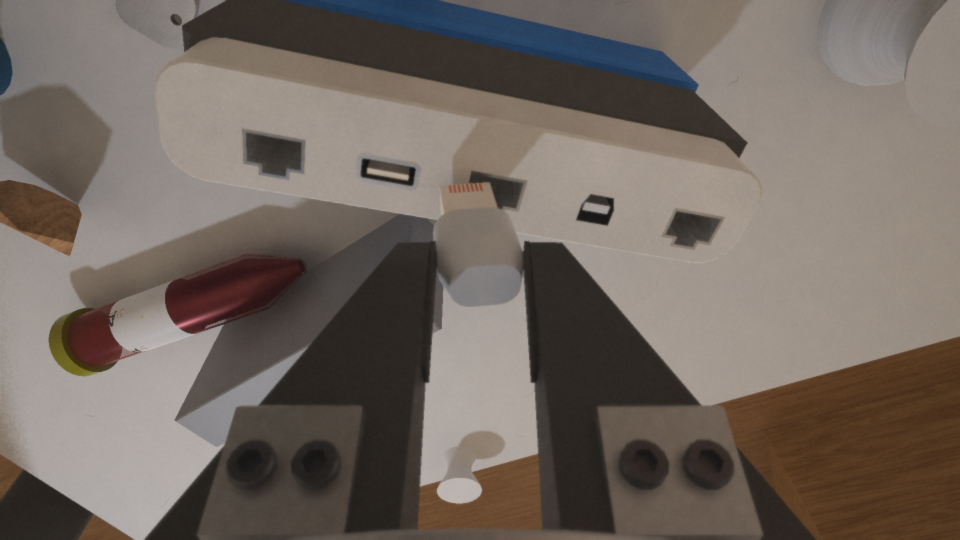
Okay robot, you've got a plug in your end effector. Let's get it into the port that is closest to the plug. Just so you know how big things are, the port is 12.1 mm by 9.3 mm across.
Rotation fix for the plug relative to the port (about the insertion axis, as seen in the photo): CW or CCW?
CW

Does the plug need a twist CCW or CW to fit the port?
It needs a 12° twist CW.

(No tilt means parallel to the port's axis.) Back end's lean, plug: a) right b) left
a

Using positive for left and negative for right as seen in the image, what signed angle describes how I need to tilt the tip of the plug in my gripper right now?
-6°

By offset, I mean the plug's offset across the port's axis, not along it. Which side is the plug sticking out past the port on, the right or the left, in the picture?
left

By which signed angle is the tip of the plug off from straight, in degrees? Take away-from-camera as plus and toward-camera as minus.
-2°

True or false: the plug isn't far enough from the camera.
True
